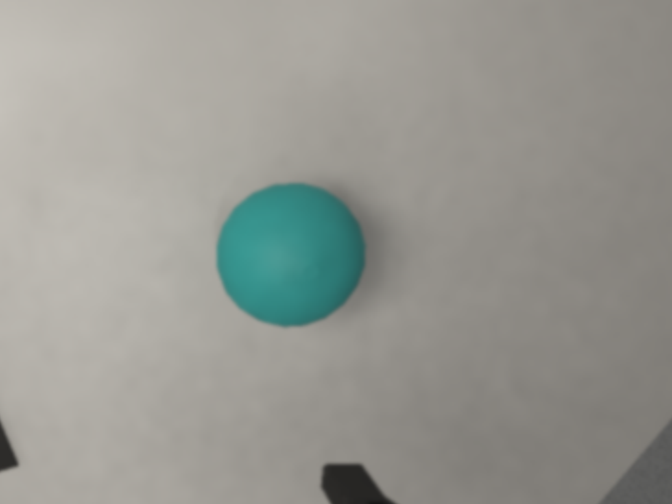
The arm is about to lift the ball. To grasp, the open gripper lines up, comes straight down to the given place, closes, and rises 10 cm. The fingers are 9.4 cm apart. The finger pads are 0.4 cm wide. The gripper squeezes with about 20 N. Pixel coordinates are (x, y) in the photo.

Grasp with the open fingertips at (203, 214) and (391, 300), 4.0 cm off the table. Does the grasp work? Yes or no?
Yes
